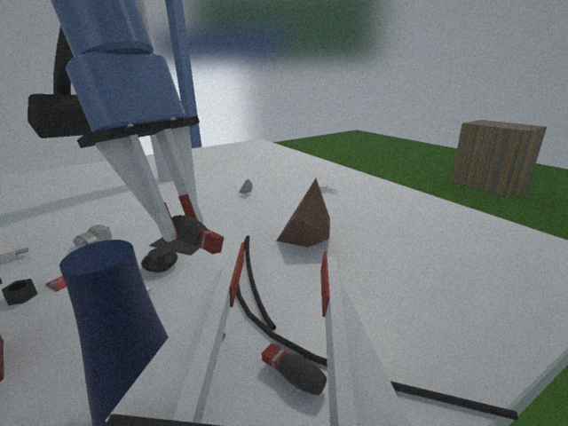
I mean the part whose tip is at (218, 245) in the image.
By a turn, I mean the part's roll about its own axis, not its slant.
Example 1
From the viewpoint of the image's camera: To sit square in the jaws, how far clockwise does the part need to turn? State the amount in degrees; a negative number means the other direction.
-18.8
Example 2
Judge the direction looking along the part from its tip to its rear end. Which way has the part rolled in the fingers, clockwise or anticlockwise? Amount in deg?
18.8° clockwise
